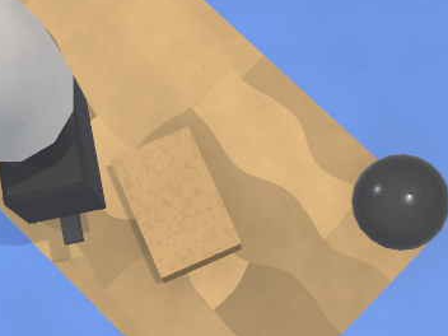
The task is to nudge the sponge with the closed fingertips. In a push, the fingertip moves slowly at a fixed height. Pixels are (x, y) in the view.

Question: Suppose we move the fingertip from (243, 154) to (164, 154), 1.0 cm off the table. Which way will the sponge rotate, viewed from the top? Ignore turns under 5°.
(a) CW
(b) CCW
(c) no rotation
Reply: b
